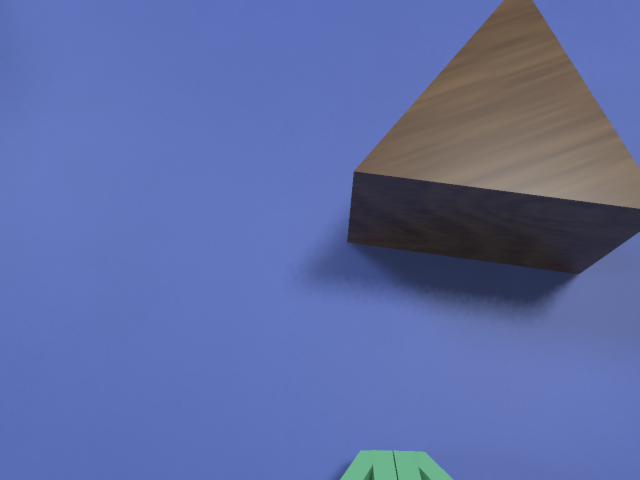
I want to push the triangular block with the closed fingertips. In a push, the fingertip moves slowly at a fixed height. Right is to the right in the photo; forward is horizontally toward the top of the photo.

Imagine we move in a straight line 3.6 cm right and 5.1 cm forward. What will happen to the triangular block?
It slides, and turns counterclockwise by about 50° (seen from above).

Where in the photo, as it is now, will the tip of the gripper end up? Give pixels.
[581, 161]

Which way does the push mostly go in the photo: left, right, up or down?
up

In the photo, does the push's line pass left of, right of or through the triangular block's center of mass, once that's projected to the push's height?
Right of it
